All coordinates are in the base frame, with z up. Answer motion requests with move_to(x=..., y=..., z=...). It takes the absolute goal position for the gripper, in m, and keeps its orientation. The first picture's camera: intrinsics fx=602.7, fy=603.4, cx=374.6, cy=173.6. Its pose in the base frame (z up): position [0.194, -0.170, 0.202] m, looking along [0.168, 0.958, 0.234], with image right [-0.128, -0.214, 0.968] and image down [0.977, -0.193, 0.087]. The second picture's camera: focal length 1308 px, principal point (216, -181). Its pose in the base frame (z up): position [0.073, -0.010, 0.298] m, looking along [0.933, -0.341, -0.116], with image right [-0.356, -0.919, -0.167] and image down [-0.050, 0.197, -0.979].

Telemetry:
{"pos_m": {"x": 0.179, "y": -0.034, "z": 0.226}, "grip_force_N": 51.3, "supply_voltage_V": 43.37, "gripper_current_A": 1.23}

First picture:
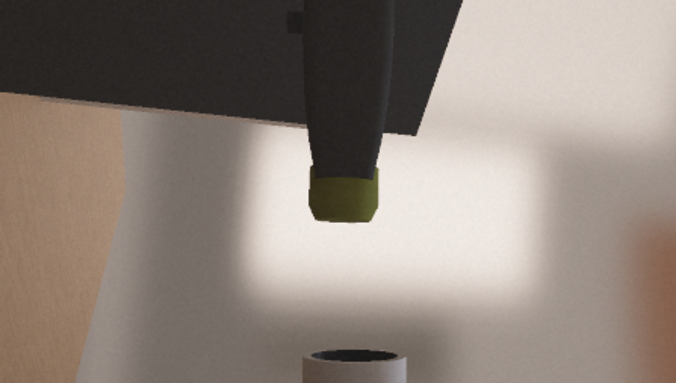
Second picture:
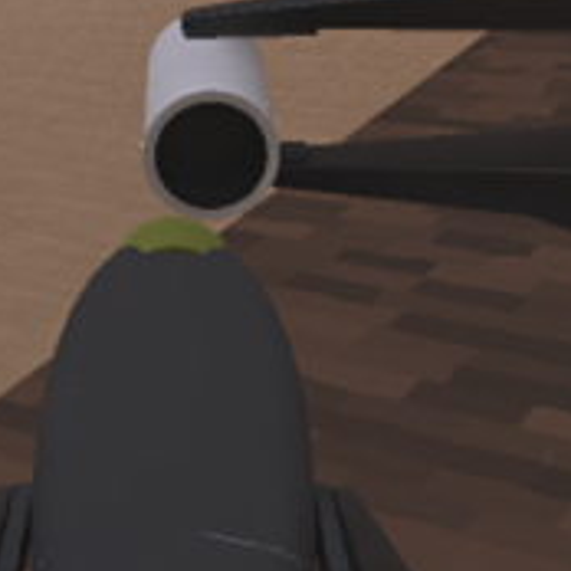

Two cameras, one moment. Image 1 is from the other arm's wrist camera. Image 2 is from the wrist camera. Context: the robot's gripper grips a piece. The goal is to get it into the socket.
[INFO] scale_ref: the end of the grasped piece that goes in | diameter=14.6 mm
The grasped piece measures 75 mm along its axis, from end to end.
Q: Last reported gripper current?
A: 1.23 A

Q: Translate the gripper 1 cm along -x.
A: move_to(x=0.169, y=-0.034, z=0.226)
